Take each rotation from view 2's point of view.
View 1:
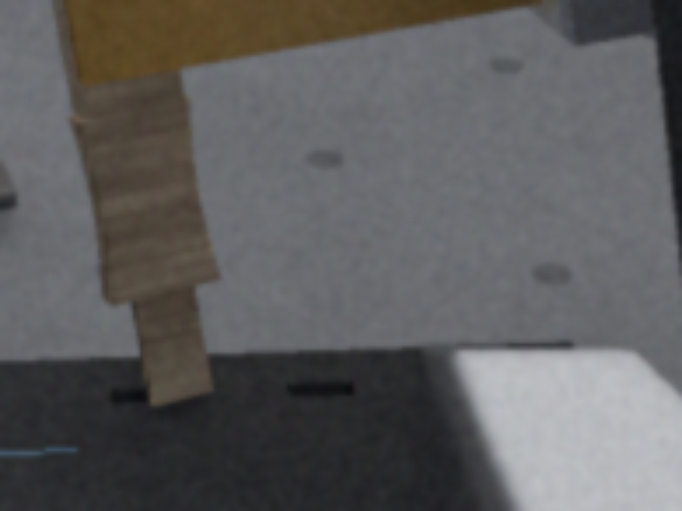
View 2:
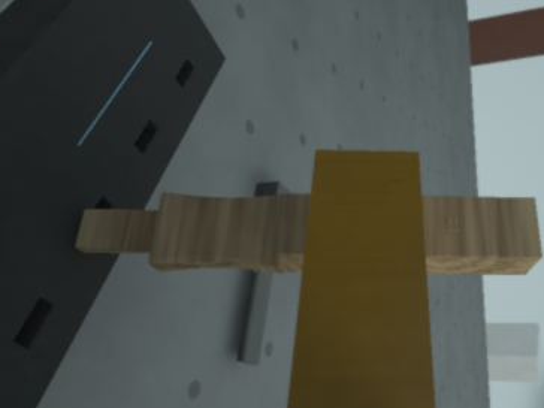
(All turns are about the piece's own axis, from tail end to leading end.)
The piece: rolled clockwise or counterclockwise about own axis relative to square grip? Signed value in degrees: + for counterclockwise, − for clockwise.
13.9
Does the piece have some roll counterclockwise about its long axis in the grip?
Yes
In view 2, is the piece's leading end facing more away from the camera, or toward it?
Away
